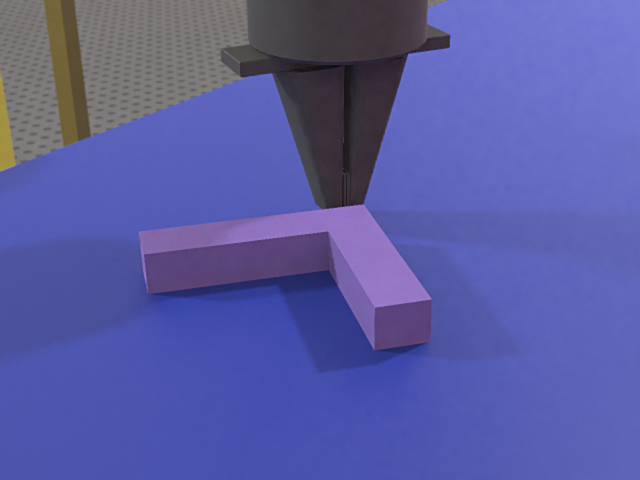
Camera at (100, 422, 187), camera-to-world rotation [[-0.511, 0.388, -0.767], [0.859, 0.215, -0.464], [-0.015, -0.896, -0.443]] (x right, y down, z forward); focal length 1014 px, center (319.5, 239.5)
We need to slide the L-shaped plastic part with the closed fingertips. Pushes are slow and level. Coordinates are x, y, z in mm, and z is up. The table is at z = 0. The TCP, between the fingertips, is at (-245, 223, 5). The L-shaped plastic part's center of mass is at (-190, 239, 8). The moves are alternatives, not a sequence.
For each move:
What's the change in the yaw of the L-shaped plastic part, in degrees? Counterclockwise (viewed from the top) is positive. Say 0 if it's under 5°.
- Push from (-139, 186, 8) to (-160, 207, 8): 0
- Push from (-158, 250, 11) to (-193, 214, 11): -13
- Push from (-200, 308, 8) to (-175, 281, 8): -18
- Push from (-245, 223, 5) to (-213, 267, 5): -33
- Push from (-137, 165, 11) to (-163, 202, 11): 0
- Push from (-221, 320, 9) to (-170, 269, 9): -27
